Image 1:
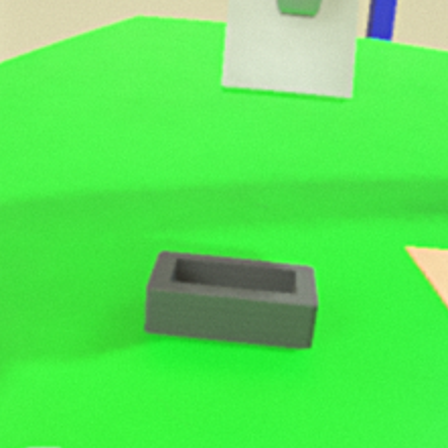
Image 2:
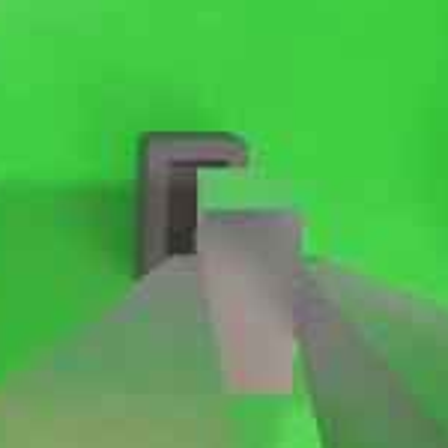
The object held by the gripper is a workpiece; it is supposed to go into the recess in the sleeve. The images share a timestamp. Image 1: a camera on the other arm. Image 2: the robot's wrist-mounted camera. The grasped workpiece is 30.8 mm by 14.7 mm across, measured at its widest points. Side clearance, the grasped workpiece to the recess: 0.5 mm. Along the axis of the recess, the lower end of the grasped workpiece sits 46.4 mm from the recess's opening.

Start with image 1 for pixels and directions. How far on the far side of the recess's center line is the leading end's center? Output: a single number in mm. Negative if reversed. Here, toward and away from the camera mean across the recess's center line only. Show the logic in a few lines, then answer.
Image 1: leading end at (284, 94), recess at (234, 275)
Image 2: leading end at (235, 249), recess at (196, 221)
Let g be the gap along the axis, d the offset away from image 1's camera, and s the offset to the right in image 1
s ≈ 7.7 mm
In image 1 it looks 45.4 mm out along the axis: 0.92 g + 0.38 d - 0.01 s = 45.4
In image 2 it looks 8.8 mm out along the axis: 0.39 g - 0.68 d - 0.62 s = 8.8
Solving: g = 46.6 mm, d = 6.8 mm
Final answer: +6.8
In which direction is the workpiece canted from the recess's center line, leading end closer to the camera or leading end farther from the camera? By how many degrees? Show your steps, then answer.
If it were straight, the workpiece would be seen about 81° from end-on
It's seen about 96° from end-on
Its tail end leans 96 - 81 = 15° farther from the camera, so its leading end points closer to the camera
Final answer: 15° closer
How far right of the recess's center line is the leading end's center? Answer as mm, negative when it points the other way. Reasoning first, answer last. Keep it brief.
Leading end at (284, 94), recess at (234, 275)
Gap along the axis ≈ 46.4 mm
Pushed straight in, it lands at (265, 268)
Its miss has a component of 29.8 px right
Scale that way ≈ 3.85 px/mm
Offset = 29.8 / 3.85 = 7.7 mm
Final answer: +7.7
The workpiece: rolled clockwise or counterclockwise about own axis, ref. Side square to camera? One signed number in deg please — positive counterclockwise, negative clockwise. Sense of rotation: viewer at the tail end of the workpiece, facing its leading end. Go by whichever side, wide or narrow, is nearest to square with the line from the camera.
+4
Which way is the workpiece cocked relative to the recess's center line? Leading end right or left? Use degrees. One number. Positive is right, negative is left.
+1
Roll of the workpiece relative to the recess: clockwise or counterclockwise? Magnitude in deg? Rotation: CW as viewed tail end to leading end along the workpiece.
2° counterclockwise
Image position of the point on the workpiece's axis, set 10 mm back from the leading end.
(287, 55)
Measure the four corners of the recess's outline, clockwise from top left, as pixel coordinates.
(176, 258), (295, 270), (296, 294), (169, 281)
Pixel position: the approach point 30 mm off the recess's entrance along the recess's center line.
(245, 162)
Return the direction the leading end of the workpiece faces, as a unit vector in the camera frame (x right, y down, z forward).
[-0.08, 0.97, 0.24]
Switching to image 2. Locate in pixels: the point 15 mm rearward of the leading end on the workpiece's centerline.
(242, 278)
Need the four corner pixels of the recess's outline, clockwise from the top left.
(168, 160), (228, 159), (222, 278), (164, 282)
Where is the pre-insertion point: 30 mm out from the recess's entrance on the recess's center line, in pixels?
(236, 259)
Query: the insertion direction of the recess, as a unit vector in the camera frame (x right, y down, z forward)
[-0.23, -0.21, 0.95]
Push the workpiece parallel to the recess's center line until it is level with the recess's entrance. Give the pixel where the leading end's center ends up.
(171, 192)
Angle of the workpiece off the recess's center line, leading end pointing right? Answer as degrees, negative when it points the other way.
+15
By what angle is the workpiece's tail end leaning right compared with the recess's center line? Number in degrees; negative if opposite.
-15
